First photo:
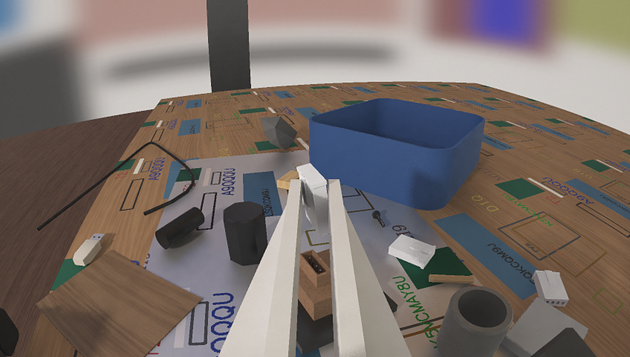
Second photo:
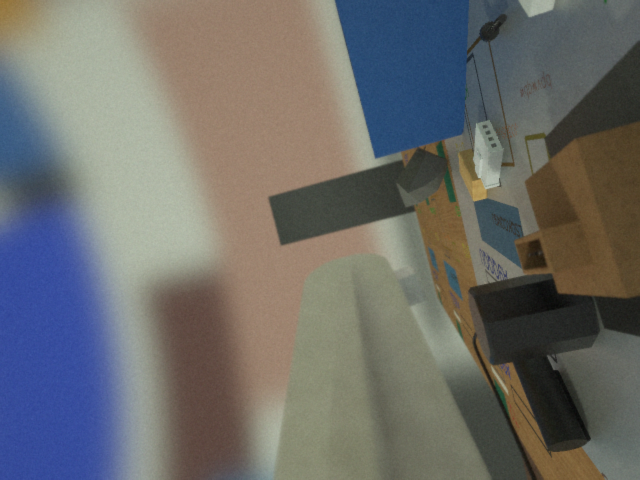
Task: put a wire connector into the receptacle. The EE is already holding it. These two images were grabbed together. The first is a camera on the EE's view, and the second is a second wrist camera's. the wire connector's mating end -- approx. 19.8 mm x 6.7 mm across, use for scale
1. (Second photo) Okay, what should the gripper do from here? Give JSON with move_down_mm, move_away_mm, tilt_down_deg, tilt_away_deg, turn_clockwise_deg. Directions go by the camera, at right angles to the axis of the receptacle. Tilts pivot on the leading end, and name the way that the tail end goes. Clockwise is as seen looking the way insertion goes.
{"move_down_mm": -0.1, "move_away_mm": 4.8, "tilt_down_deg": -8, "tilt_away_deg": -1, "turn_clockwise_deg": -8}
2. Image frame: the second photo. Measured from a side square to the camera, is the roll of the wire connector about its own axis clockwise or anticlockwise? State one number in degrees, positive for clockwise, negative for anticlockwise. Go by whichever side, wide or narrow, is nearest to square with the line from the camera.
+8
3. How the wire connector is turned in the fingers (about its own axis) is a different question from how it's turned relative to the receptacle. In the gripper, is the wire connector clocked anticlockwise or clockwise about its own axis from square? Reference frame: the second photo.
Anticlockwise
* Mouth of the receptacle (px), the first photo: (314, 261)
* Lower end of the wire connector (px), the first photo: (318, 224)
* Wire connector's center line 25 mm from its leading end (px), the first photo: (311, 181)
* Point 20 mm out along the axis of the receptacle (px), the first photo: (314, 233)
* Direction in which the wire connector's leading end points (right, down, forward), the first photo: [0.14, 0.88, 0.46]
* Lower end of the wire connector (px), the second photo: (418, 280)
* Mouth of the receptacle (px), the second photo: (530, 254)
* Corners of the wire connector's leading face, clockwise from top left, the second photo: (411, 264), (416, 272), (427, 300), (420, 287)
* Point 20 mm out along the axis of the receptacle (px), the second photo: (450, 273)
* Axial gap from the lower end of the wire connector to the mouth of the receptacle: 28.4 mm
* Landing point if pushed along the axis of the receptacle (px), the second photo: (536, 253)
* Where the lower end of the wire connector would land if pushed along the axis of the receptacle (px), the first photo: (318, 266)
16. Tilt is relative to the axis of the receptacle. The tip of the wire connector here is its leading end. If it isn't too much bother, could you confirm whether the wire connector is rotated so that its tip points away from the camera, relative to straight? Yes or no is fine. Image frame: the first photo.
Yes
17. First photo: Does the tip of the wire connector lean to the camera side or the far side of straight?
It leans to the far side, by 3°.
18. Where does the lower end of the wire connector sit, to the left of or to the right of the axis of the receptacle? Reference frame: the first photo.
Right
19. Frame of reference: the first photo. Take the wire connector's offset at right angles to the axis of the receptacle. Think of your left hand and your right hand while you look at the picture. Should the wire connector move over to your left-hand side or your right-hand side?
It should move over to the left-hand side.
